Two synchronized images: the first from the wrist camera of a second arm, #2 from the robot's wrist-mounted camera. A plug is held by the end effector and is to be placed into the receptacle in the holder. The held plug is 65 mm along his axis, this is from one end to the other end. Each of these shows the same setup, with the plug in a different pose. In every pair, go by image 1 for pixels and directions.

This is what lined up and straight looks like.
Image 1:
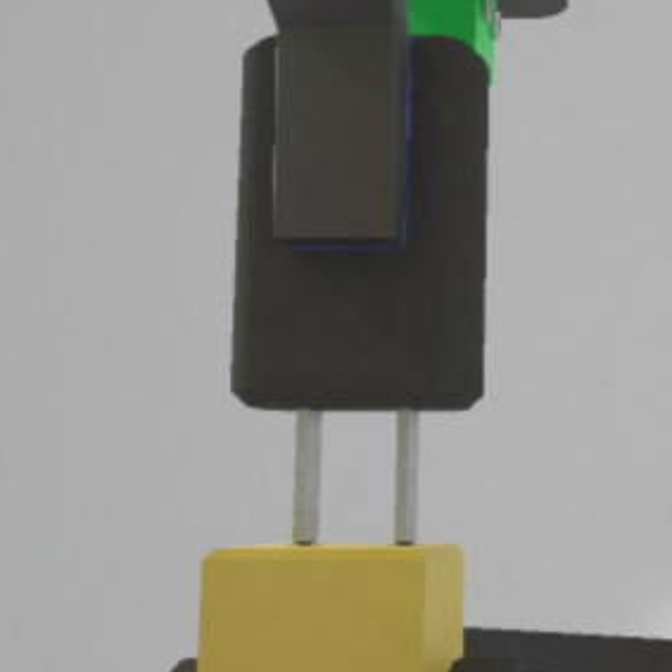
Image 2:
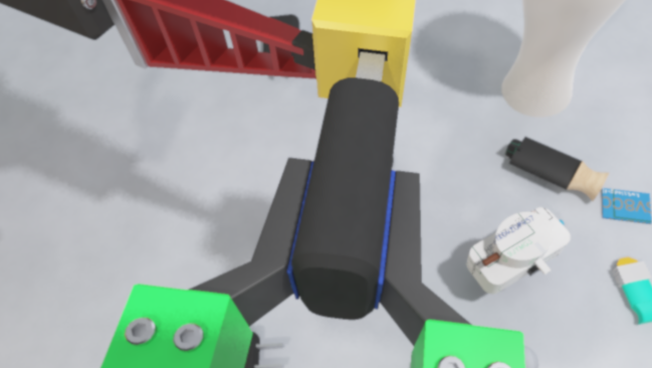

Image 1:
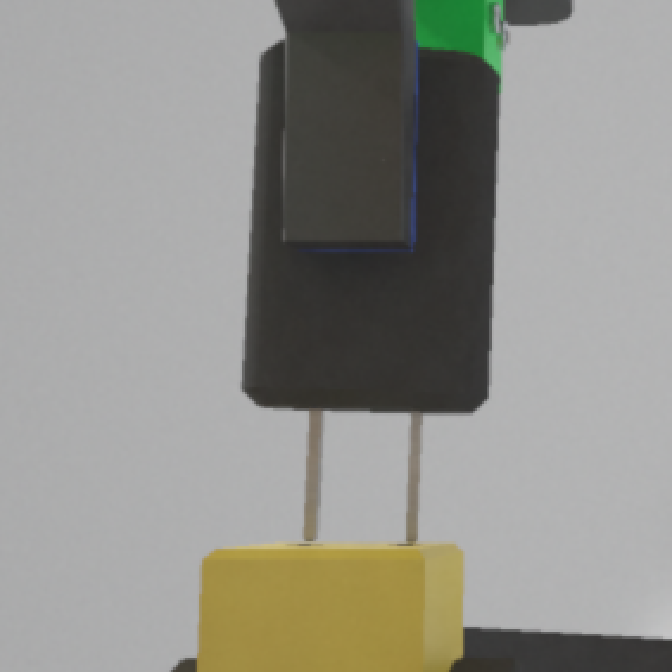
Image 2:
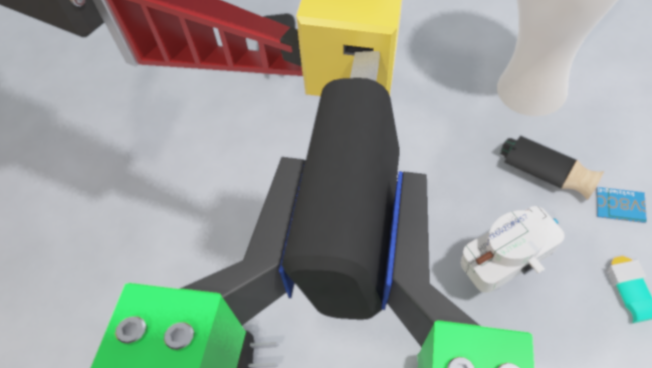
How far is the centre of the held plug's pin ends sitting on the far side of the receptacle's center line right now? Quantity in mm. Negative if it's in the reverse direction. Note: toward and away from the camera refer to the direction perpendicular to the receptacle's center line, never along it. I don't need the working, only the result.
4
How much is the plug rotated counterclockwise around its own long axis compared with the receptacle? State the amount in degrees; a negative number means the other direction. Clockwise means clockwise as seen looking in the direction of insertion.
12
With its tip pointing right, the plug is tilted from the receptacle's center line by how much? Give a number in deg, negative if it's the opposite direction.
-1
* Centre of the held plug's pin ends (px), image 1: (361, 541)
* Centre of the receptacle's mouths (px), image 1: (355, 544)
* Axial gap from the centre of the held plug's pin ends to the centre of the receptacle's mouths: 0 mm

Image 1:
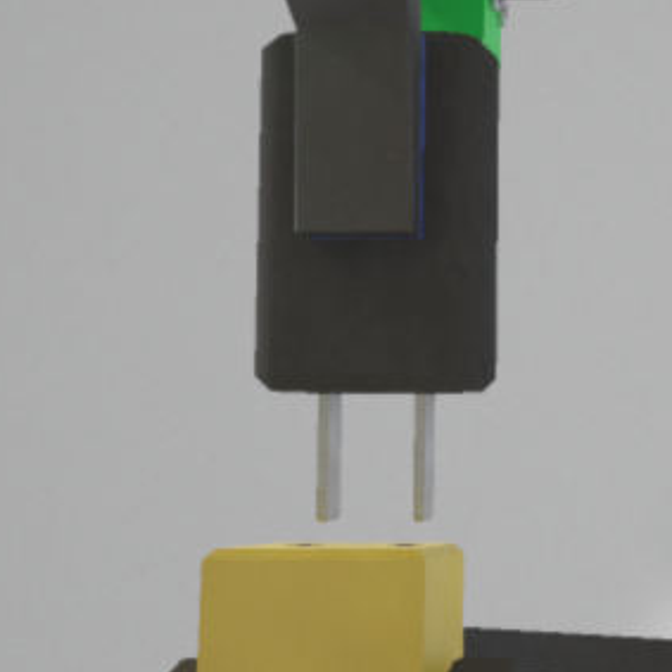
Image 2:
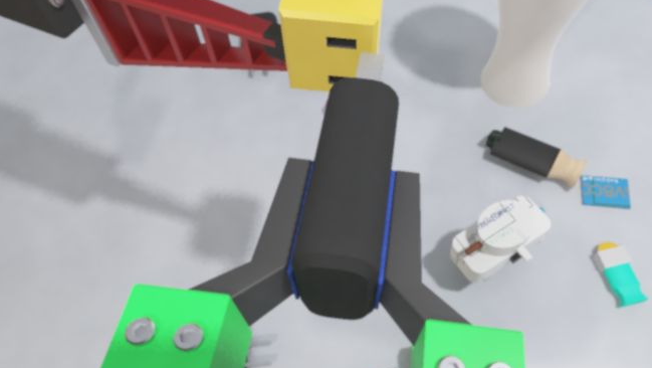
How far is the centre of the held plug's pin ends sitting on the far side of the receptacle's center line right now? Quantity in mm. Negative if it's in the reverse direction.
8
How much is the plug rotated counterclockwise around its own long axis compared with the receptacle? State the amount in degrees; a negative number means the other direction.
0
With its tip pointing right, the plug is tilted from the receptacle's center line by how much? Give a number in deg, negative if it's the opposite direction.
1
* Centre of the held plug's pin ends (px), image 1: (375, 520)
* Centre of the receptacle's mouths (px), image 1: (355, 544)
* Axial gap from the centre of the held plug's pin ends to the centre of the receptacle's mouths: 3 mm

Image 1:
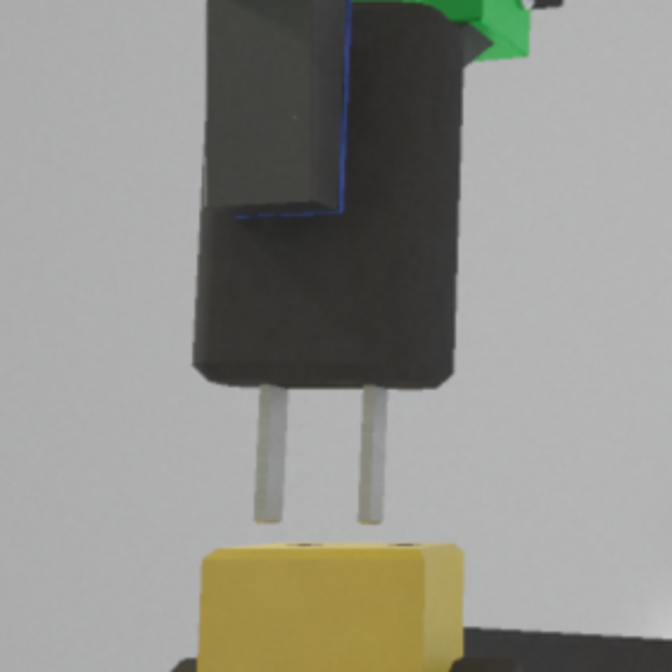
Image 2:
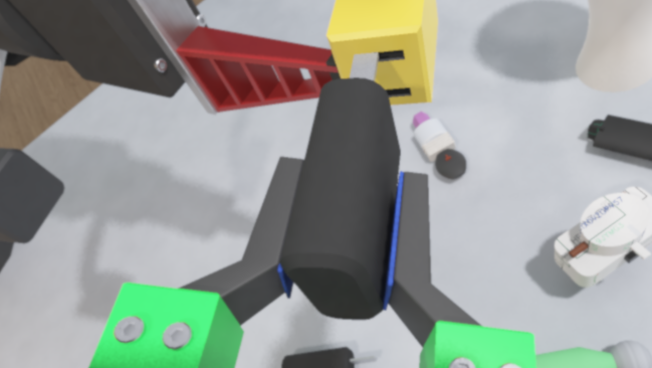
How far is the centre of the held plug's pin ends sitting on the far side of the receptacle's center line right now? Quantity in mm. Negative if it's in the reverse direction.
-4
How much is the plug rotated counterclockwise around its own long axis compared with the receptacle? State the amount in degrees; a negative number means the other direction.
-1
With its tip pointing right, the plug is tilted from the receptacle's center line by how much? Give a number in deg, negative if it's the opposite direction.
-1
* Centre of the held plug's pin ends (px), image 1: (319, 523)
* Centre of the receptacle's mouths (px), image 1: (355, 544)
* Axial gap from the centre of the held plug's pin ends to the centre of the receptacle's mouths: 3 mm
